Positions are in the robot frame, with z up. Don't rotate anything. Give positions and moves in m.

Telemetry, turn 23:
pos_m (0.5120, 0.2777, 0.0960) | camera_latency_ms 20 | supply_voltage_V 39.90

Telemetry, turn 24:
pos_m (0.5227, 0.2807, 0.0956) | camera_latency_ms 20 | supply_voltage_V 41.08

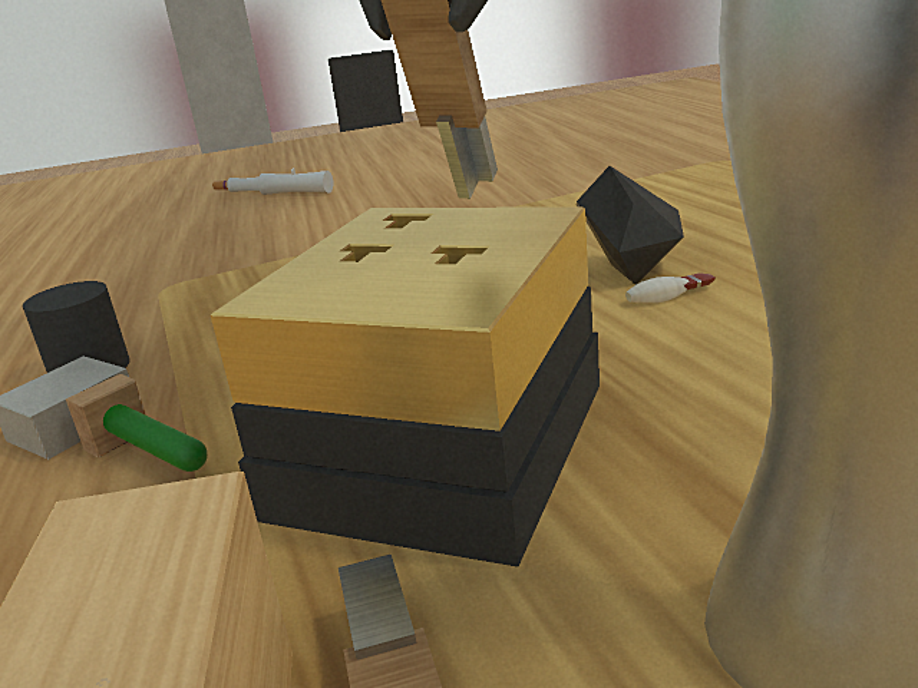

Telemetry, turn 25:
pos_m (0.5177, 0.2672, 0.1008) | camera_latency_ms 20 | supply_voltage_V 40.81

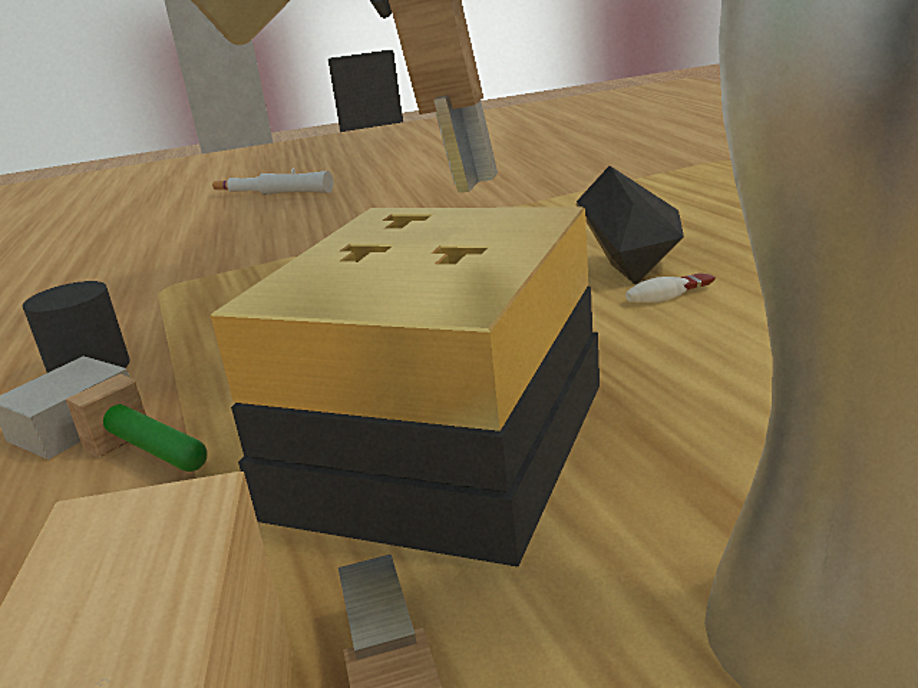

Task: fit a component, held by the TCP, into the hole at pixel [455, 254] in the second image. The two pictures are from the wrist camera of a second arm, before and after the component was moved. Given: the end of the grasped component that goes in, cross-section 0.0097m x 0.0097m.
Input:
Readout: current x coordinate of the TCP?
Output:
0.5177
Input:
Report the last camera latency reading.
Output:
20 ms
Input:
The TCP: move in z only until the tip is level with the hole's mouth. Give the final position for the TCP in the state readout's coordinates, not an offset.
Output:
(0.5177, 0.2672, 0.0896)
